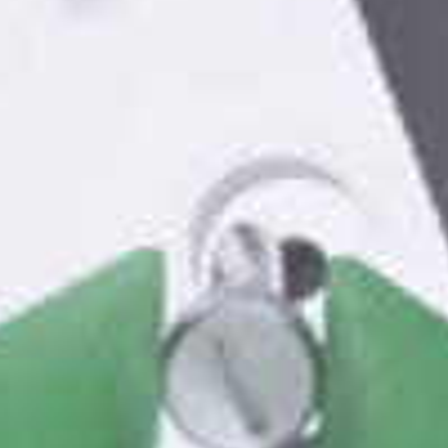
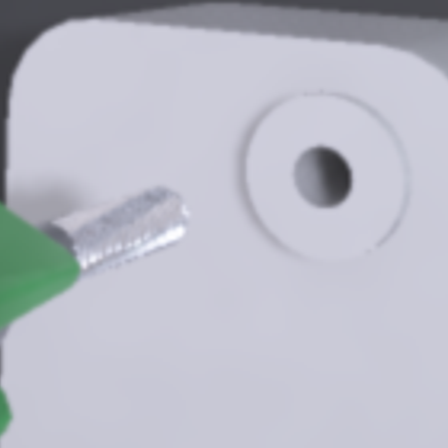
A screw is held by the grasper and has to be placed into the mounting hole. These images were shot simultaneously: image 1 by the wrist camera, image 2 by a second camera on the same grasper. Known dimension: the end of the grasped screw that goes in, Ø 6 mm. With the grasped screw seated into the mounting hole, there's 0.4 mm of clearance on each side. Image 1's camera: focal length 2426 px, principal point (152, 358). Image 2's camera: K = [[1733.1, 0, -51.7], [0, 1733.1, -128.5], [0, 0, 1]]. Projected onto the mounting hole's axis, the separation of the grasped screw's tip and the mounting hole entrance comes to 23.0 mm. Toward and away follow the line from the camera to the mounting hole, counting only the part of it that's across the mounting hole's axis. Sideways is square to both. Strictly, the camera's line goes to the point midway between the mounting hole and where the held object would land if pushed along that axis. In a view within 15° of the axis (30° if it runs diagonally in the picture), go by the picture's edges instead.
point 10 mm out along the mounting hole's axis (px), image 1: (294, 293)
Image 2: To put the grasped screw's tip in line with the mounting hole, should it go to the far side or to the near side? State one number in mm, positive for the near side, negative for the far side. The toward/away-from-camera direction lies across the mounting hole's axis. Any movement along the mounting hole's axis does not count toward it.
7.5
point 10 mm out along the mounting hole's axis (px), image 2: (286, 191)
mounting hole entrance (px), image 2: (322, 177)
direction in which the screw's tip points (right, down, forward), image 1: [0.05, -0.25, 0.97]
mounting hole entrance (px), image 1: (293, 270)
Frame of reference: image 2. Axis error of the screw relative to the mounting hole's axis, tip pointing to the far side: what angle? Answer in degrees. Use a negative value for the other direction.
0
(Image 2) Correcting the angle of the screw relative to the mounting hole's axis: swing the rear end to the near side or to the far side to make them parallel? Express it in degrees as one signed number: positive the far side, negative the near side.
0
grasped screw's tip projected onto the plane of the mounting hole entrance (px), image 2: (256, 182)
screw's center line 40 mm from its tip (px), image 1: (241, 371)
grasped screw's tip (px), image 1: (247, 253)
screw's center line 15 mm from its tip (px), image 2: (88, 242)
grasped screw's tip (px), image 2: (162, 215)
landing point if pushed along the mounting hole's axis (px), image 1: (249, 203)
